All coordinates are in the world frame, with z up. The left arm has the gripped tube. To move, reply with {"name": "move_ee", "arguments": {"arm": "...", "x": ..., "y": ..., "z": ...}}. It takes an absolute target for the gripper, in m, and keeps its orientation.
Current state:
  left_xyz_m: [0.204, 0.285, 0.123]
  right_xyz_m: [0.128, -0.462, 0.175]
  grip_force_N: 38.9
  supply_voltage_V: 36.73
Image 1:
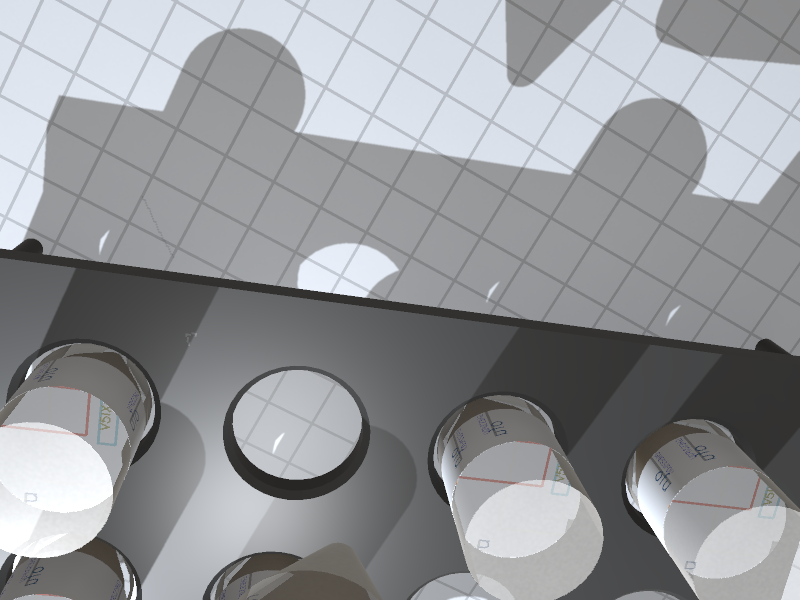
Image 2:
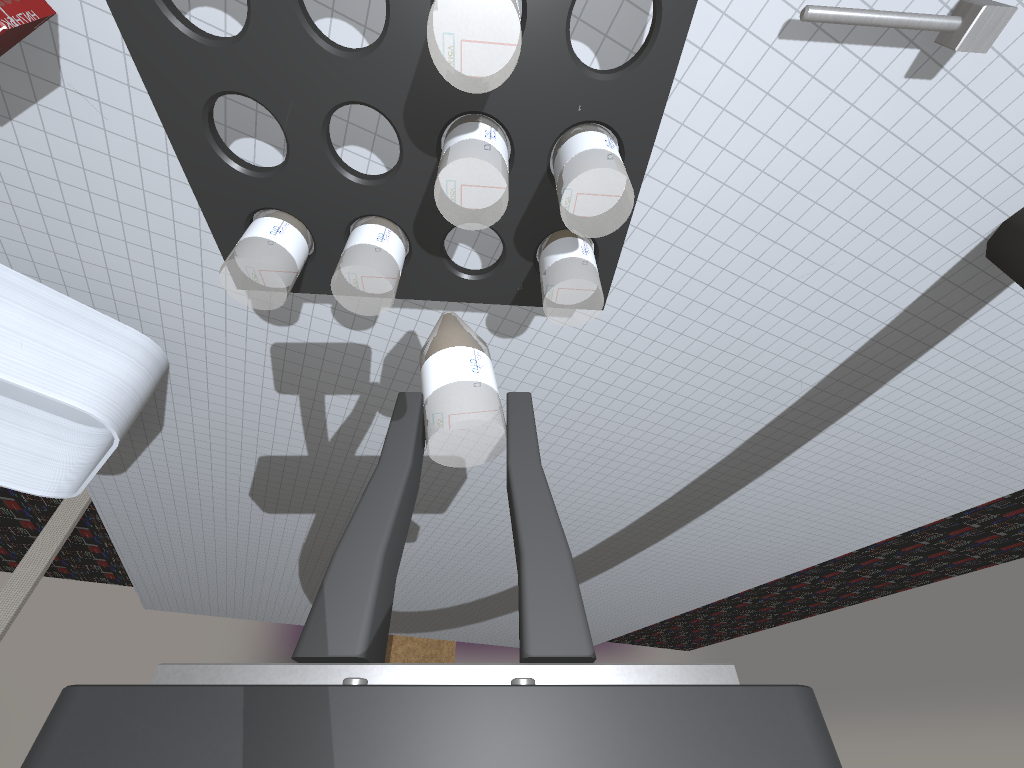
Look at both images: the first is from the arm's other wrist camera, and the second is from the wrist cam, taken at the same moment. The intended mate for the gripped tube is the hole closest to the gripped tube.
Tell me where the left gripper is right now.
[0.204, 0.285, 0.123]
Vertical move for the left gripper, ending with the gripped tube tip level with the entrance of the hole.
{"name": "move_ee", "arguments": {"arm": "left", "x": 0.204, "y": 0.285, "z": 0.075}}
